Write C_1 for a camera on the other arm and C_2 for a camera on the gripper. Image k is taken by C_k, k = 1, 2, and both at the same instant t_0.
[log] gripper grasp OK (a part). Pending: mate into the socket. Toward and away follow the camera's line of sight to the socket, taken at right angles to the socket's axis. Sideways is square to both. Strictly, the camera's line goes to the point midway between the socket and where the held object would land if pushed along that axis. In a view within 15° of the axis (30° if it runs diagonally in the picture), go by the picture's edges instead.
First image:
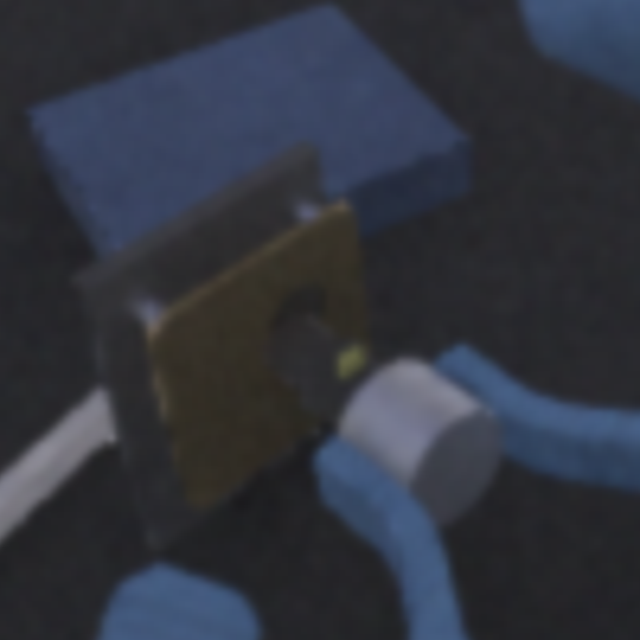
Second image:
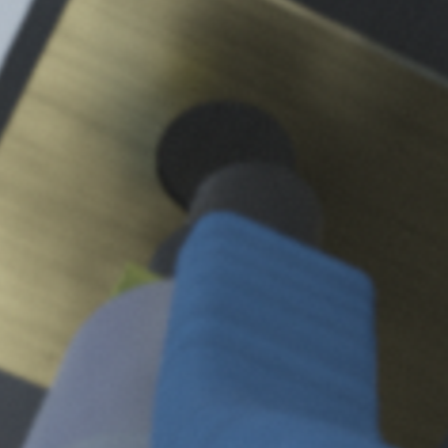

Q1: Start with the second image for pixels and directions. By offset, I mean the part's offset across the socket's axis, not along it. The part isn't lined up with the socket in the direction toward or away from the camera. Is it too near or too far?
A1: Too far

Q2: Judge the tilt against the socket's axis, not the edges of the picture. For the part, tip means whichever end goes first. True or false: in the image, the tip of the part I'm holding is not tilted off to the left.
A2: True

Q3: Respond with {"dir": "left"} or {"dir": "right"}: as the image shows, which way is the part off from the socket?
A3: {"dir": "right"}

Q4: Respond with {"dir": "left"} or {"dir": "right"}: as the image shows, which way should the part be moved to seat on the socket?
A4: {"dir": "left"}
